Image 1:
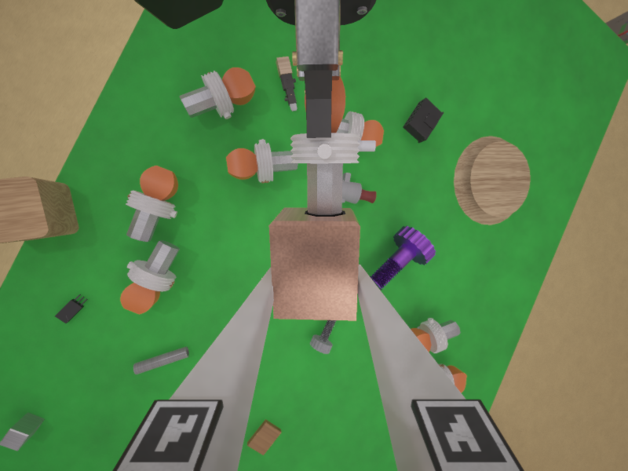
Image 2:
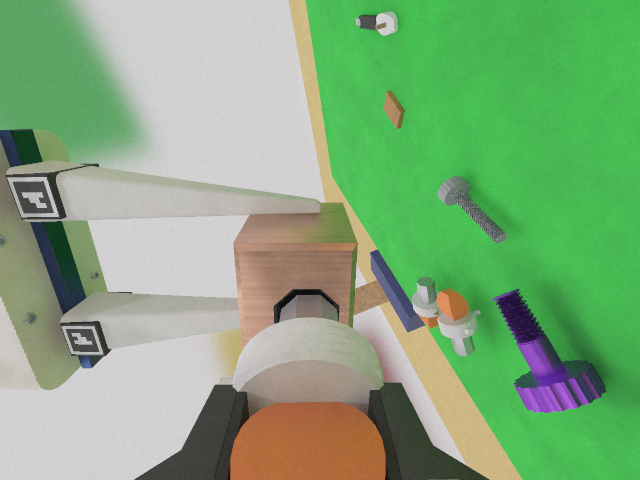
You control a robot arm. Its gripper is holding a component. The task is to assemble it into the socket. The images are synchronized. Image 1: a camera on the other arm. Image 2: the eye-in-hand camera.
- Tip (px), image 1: x=324, y=211
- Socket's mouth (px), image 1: x=325, y=212
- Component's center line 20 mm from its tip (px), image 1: x=324, y=173
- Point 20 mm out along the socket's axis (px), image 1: x=325, y=174
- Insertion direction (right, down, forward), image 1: [0.00, 0.96, 0.27]
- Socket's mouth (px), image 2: x=306, y=317
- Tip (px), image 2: x=309, y=317
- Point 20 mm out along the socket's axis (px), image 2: x=306, y=359
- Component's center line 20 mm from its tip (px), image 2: x=308, y=359
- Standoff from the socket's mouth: 0.2 mm
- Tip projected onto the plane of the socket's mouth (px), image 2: x=309, y=317
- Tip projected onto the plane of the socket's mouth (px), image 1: x=324, y=212
